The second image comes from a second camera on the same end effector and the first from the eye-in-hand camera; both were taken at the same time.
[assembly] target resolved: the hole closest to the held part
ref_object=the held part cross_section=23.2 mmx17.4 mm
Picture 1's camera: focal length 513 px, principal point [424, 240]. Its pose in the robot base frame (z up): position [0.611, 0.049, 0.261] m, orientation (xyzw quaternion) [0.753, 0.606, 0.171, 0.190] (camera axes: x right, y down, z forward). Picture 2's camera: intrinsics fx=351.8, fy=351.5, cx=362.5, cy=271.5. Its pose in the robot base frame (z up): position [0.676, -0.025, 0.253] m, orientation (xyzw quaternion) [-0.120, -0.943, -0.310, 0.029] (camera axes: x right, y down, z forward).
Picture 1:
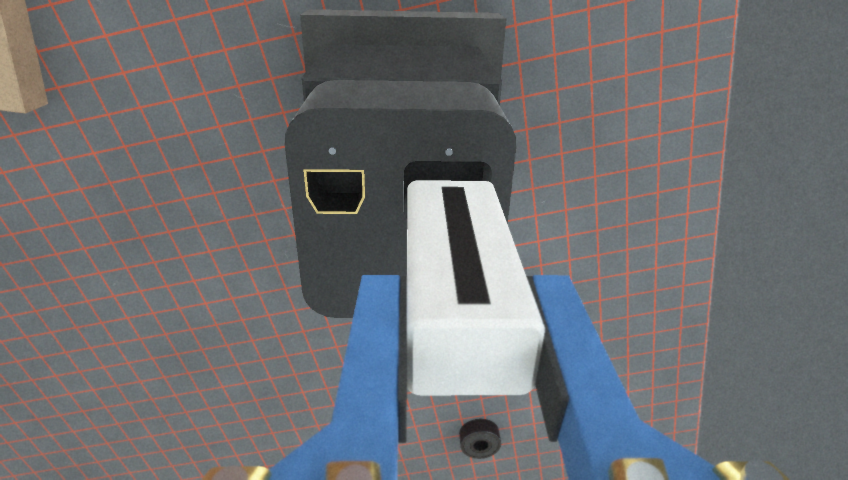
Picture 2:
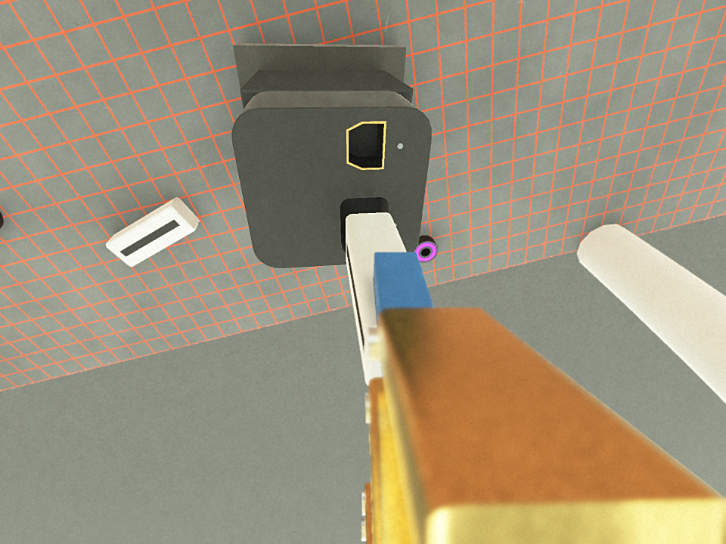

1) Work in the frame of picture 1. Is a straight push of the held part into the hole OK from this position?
Yes. It's lined up and straight, so slide it straight in.
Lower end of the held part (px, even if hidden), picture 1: [449, 208]
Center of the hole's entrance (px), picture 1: [447, 192]
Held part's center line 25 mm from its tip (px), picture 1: [457, 256]
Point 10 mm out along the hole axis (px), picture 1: [449, 208]
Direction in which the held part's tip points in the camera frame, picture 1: [-0.03, -0.49, 0.87]
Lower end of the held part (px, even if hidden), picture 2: [367, 239]
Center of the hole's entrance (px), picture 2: [364, 226]
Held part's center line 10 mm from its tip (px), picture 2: [371, 252]
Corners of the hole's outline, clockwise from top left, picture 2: [340, 198], [389, 196], [385, 251], [341, 253]
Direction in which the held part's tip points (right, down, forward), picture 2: [-0.13, -0.58, 0.81]
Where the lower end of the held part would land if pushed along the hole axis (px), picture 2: [364, 226]
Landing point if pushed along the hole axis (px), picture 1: [447, 192]

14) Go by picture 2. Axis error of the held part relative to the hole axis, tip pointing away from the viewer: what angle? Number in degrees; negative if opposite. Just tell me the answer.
0
